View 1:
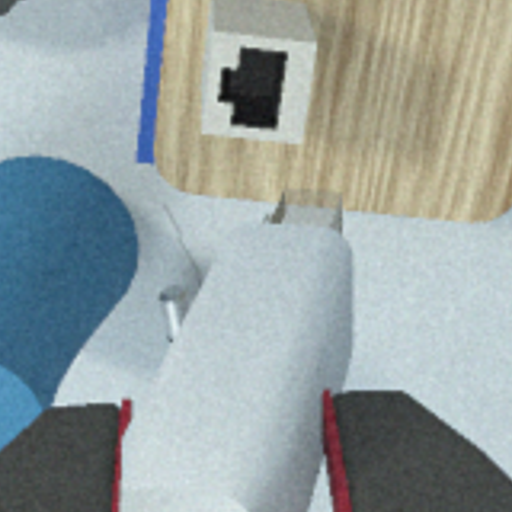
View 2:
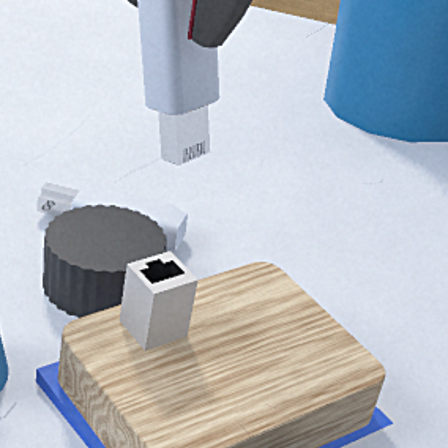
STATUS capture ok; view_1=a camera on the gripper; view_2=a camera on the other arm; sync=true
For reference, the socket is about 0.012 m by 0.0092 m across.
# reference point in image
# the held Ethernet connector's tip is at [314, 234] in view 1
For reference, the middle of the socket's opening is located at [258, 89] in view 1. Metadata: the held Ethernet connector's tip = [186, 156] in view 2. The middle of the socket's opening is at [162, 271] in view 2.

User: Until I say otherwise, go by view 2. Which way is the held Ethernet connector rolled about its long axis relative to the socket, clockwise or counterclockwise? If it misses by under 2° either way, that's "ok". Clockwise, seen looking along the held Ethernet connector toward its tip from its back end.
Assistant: counterclockwise
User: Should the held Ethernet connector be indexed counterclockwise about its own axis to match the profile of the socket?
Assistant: no
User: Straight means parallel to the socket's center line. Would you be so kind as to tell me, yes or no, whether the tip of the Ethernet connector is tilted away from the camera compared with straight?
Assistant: No
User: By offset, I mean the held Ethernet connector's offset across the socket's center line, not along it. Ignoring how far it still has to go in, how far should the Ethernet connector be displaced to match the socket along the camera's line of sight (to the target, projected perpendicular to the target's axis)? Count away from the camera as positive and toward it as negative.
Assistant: +5.0 mm
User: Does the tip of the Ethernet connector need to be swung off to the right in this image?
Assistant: No.
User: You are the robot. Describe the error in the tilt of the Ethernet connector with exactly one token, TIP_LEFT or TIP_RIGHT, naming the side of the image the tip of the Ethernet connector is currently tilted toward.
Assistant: TIP_RIGHT
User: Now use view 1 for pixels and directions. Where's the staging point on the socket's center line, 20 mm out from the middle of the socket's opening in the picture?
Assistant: [266, 138]
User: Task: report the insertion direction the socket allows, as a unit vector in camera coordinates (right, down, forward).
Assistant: [-0.07, -0.46, 0.89]
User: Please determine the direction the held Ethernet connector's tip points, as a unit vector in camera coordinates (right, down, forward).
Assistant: [0.19, -0.48, 0.86]
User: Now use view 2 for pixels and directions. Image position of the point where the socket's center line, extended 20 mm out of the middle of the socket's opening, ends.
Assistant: [171, 216]
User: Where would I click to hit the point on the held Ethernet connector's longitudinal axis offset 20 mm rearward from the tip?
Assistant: [181, 84]
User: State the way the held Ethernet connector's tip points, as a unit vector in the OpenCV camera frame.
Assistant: [0.07, 0.91, 0.42]
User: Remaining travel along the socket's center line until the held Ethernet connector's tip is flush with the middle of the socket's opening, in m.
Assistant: 0.0438 m
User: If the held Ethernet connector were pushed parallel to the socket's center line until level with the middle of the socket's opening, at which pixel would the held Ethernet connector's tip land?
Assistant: [164, 283]
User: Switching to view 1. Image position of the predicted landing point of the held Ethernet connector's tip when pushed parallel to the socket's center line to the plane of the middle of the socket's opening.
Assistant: [288, 107]
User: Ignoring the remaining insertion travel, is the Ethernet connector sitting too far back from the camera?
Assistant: Yes.
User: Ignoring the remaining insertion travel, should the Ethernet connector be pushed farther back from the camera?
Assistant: No.
